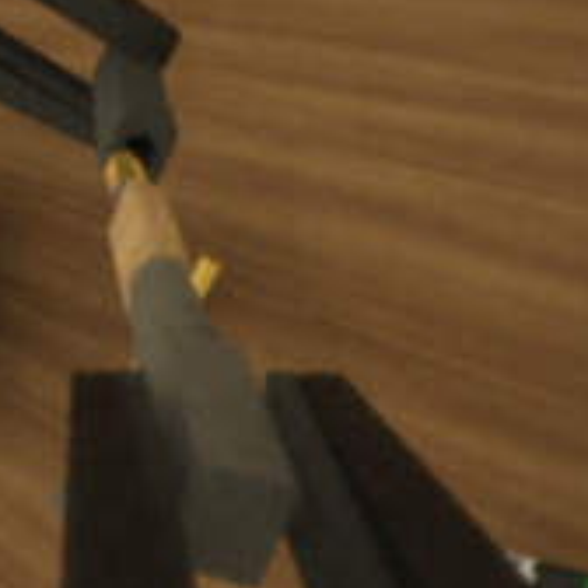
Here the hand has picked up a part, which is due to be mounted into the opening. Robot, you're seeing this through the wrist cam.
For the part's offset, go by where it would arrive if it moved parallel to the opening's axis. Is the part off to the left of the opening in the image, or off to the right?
It's off to the left.
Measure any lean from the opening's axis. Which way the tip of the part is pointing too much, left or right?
It points too much to the left.
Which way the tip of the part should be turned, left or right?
It should be turned to the right.
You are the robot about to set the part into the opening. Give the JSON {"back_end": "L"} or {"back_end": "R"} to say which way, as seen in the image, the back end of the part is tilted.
{"back_end": "R"}
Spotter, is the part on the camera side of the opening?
No
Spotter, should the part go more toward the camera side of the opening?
Yes
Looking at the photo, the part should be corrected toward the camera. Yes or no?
Yes
